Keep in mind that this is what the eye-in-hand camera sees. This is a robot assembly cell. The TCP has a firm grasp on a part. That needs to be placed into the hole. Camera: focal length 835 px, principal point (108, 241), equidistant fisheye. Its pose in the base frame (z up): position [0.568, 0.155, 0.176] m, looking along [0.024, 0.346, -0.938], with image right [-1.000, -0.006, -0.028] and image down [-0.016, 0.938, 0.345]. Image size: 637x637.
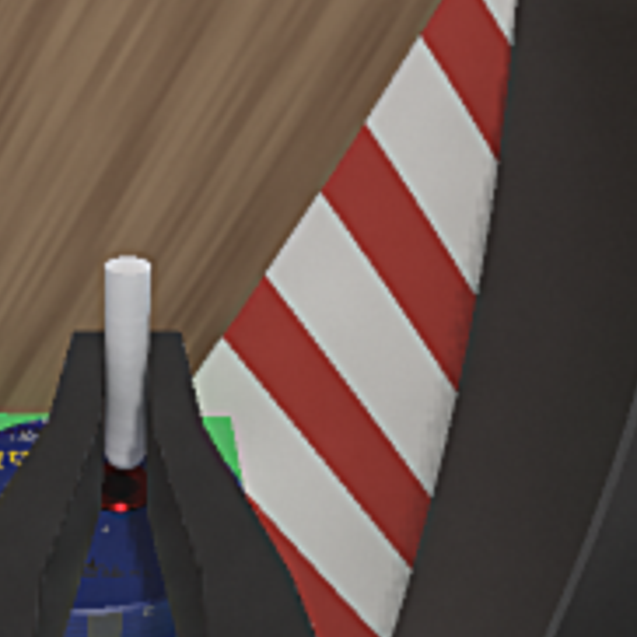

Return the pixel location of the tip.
(124, 464)
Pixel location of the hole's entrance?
(118, 483)
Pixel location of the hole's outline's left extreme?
(98, 482)
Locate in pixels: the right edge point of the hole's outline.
(138, 483)
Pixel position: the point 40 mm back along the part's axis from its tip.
(128, 270)
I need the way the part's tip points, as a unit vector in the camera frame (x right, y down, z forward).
[-0.01, 0.94, 0.35]
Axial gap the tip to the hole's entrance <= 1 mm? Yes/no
No
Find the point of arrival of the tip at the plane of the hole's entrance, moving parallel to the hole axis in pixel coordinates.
(124, 484)
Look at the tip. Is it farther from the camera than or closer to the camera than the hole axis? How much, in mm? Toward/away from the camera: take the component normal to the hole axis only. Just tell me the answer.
Closer, 0.3 mm
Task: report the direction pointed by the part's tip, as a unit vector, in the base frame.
[0.00, 1.00, 0.00]
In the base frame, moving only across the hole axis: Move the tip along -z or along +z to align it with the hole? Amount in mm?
-z, 0.3 mm
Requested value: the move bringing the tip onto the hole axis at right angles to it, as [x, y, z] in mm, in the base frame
[1.2, 0.0, -0.3]
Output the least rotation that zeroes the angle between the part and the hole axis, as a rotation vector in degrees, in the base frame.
[0, 0, 0]
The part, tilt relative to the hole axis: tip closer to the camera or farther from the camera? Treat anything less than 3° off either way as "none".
none
